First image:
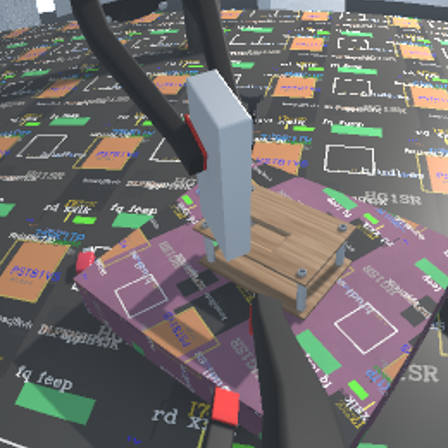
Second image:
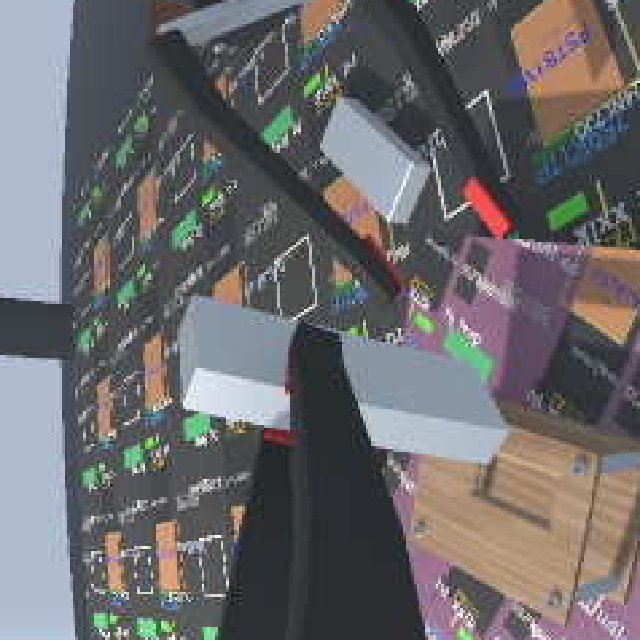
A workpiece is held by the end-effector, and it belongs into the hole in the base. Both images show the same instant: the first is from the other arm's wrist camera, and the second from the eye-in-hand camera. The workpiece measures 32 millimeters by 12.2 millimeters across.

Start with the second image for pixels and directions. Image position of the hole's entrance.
(511, 485)

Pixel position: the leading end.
(481, 411)

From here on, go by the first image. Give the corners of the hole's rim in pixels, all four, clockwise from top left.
(223, 225), (238, 212), (286, 235), (272, 249)

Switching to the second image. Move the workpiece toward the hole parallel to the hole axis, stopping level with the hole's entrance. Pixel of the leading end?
(522, 408)

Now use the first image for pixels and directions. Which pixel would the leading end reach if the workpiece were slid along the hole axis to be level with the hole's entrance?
(228, 256)

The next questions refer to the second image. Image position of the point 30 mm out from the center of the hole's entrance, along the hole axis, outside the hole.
(433, 495)

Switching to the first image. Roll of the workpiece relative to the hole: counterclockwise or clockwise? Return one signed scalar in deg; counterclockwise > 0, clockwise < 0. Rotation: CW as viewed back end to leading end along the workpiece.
-27

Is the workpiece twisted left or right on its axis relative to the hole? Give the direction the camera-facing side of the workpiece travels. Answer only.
Left

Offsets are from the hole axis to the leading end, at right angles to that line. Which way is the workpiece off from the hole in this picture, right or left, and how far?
Left, 15.4 mm

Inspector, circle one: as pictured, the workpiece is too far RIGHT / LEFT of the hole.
Left

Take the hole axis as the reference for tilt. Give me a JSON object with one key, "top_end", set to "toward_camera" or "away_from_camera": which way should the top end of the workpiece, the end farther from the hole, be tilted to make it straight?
{"top_end": "away_from_camera"}

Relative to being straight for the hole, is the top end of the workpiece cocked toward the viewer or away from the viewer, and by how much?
Toward the viewer, 14°

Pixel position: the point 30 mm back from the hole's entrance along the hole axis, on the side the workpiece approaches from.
(251, 185)

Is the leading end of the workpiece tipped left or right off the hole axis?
Left

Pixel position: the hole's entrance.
(254, 230)

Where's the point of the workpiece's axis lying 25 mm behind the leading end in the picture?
(223, 201)

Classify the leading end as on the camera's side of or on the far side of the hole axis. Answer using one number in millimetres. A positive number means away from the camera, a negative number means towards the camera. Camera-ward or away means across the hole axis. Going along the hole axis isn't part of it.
-18.0

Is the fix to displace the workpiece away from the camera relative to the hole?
Yes

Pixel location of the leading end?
(225, 232)

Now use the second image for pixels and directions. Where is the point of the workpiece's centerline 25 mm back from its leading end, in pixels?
(403, 396)

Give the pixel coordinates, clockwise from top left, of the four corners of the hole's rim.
(478, 449), (555, 479), (547, 523), (472, 489)
